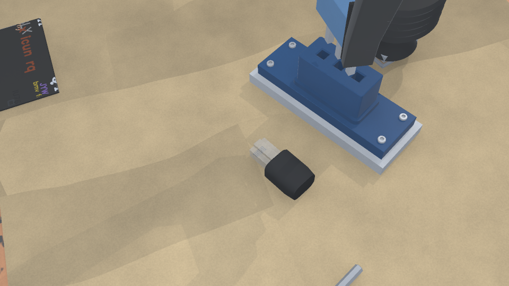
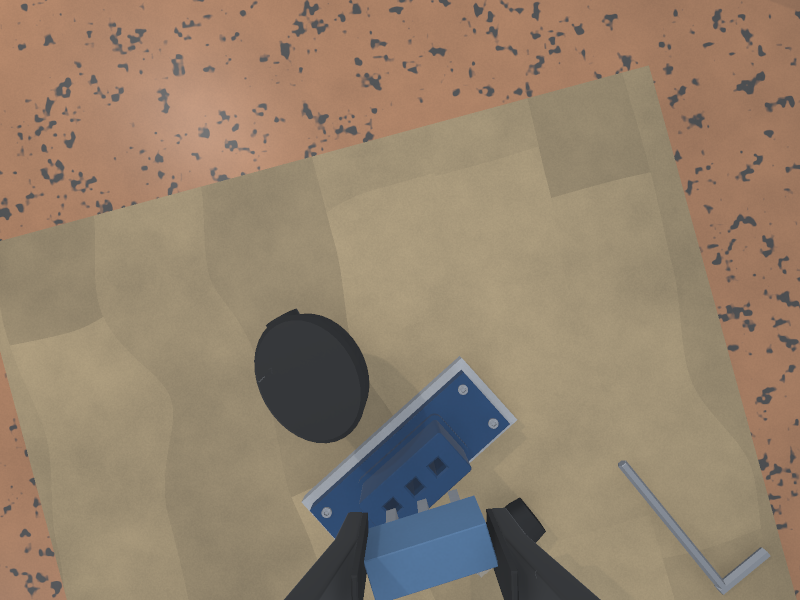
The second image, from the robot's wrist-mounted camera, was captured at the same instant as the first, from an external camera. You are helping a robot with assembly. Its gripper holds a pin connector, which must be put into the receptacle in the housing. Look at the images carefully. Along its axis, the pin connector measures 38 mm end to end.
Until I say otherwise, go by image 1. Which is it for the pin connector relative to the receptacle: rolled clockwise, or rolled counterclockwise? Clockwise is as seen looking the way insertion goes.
Clockwise
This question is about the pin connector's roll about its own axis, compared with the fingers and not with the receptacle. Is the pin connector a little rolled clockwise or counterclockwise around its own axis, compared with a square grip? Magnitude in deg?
Counterclockwise, 15°
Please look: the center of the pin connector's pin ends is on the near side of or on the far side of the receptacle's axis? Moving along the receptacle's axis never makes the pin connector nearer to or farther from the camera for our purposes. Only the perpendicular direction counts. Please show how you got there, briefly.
Image 1: leading end at (339, 56), receptacle at (340, 64)
Image 2: leading end at (422, 504), receptacle at (415, 487)
Let g be the gap along the axis, d the offset away from image 1's camera, and s the offset to the right in image 1
s ≈ -1.3 mm
In image 1 it looks 4.4 mm out along the axis: 0.67 g + 0.75 d = 4.4
In image 2 it looks 2.3 mm across the axis (right is positive): -0.92 d + 0.38 s = 2.3
Solving: g = 10.0 mm, d = -3.0 mm
Final answer: Near side
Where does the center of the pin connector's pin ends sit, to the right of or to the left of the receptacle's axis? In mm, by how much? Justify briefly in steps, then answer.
Leading end at (339, 56), receptacle at (340, 64)
Gap along the axis ≈ 10.0 mm
Pushed straight in, it lands at (337, 68)
Its miss has a component of 2.5 px left
Scale that way ≈ 1.85 px/mm
Offset = 2.5 / 1.85 = 1.4 mm
Final answer: Left, 1.4 mm
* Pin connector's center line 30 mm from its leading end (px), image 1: (346, 13)
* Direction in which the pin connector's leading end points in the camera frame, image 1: [0.02, 0.53, 0.85]
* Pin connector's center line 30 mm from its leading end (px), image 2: (429, 548)
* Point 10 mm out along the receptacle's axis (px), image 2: (416, 498)
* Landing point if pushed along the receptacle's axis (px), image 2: (421, 492)
